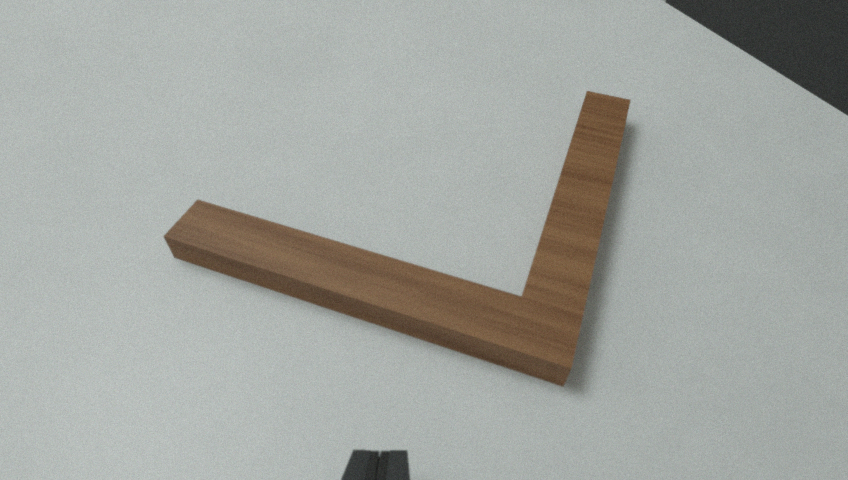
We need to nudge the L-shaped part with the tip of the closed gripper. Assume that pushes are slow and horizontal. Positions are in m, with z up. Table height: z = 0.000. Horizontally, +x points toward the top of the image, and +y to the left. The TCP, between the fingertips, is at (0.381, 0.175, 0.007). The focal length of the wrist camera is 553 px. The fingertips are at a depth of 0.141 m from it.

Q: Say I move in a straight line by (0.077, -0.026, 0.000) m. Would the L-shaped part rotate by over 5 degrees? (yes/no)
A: no

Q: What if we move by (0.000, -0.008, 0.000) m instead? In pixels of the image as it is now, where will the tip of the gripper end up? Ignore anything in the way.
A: (410, 479)
